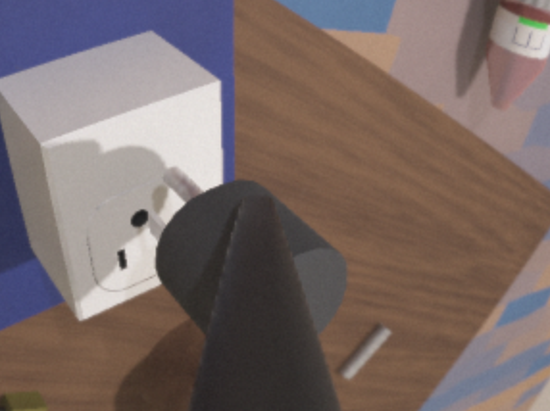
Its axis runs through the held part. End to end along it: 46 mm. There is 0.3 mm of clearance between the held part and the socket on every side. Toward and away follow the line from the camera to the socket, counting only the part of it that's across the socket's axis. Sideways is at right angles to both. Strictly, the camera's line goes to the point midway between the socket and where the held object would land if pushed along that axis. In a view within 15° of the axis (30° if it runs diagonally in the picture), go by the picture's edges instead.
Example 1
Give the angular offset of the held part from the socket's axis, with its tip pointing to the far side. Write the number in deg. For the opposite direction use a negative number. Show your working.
If it were straight, the held part would be seen about 46° from end-on
It's seen about 46° from end-on
Its back end leans 46 - 46 = 0°
=> 0

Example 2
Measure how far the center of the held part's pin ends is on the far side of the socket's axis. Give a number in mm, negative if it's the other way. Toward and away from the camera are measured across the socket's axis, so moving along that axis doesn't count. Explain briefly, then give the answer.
Tip at (172, 194), socket at (142, 236)
Gap along the axis ≈ 9.7 mm
Pushed straight in, it lands at (152, 173)
Its miss has a component of 38.5 px to the near side
Scale that way ≈ 2.81 px/mm
Offset = 38.5 / 2.81 = 13.7 mm
=> -13.7

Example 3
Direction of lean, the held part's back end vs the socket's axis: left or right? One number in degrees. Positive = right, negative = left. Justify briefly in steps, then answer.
Tip at (172, 194)
20 mm back along its center line: (218, 241)
If it were straight, that would be at (218, 241)
The difference has a component of 0.0 px left
At about 4.6 px/mm, that's 0.0 / 4.6 = 0.0 mm
Its back end leans asin(0.0 / 20) = 0° that way
=> 0
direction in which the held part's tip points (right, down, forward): [-0.56, -0.54, 0.63]
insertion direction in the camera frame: [-0.56, -0.54, 0.63]
